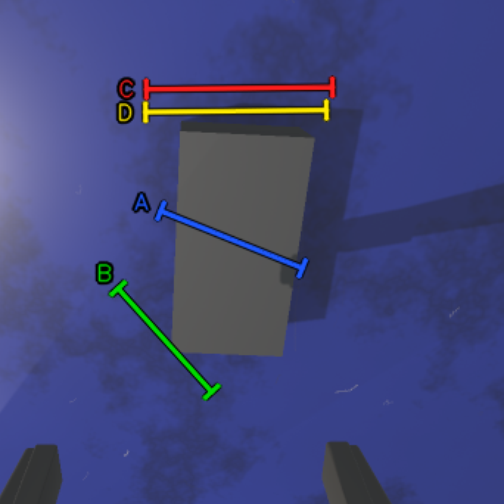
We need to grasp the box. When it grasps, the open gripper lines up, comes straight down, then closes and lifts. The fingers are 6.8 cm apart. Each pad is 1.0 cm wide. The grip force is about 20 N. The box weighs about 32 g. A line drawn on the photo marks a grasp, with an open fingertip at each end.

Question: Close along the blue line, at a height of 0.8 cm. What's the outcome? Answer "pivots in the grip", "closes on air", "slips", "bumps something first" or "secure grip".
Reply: secure grip
